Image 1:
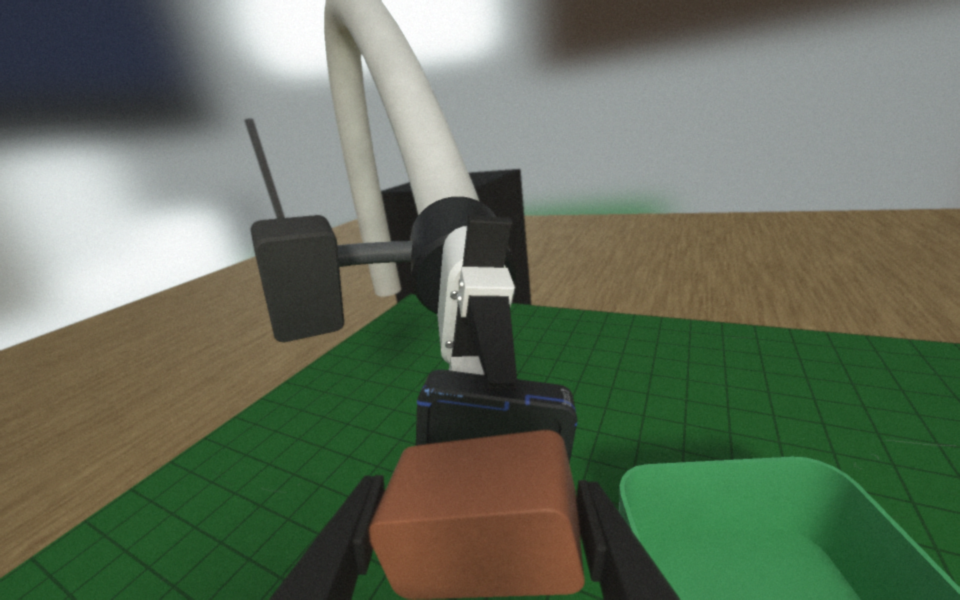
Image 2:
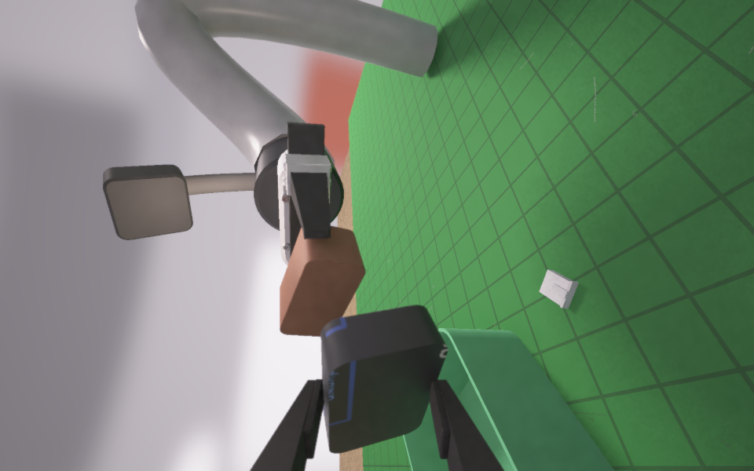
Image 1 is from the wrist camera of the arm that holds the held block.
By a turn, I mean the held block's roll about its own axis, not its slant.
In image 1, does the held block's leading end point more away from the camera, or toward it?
Away
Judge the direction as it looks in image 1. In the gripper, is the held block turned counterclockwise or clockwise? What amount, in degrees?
Counterclockwise, 16 degrees
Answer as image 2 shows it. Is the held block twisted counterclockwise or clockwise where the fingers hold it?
Clockwise
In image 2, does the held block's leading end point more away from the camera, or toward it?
Toward
